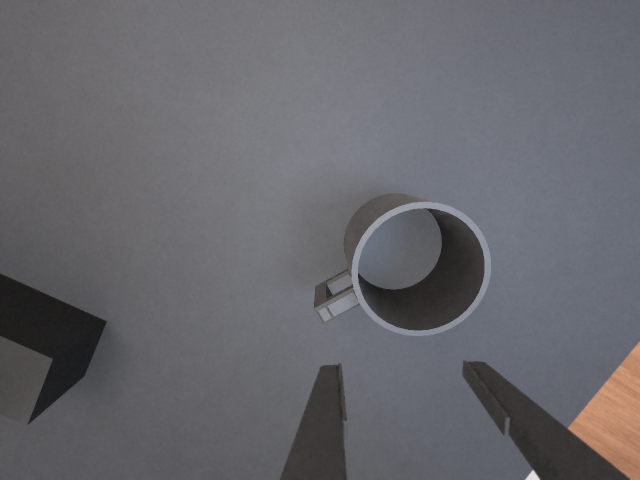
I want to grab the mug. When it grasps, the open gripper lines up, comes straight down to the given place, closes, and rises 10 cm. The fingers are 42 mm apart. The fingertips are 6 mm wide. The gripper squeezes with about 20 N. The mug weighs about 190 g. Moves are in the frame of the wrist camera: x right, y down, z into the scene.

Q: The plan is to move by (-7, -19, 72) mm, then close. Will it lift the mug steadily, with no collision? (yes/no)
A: no
